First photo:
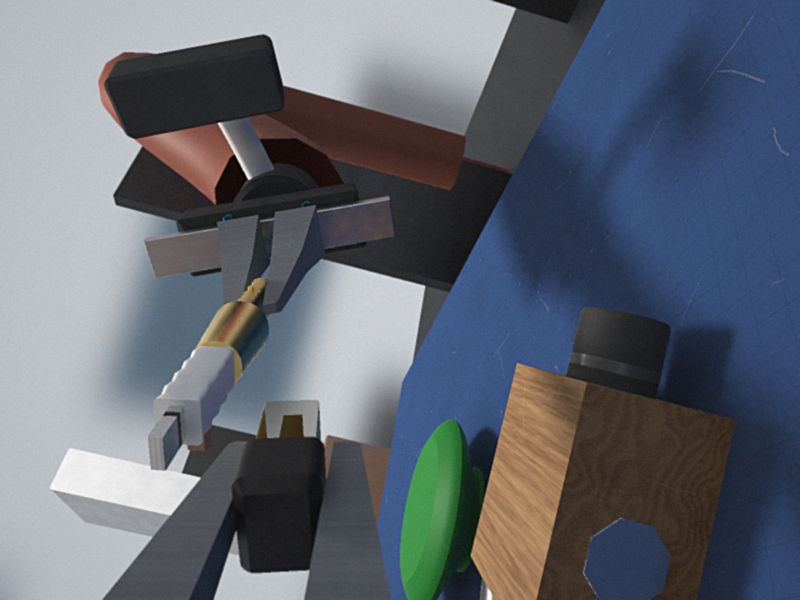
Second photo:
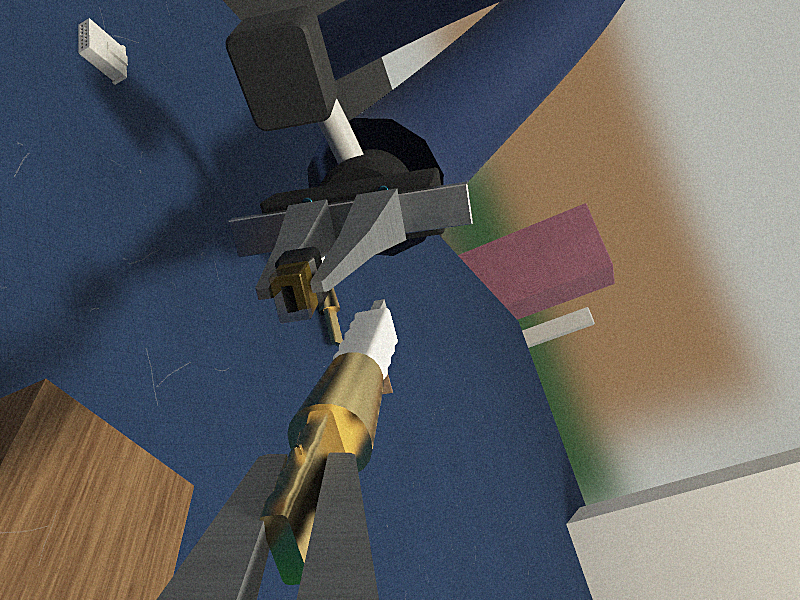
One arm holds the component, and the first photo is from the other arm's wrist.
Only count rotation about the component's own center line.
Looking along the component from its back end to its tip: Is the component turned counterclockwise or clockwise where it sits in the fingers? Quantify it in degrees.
Counterclockwise, 12°

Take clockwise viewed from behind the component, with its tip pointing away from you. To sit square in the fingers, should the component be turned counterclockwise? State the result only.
No

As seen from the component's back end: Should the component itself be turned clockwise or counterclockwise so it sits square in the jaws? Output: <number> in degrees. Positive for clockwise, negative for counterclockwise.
12

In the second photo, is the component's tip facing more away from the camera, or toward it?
Away

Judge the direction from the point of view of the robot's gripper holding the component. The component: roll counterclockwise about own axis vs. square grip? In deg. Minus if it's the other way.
12
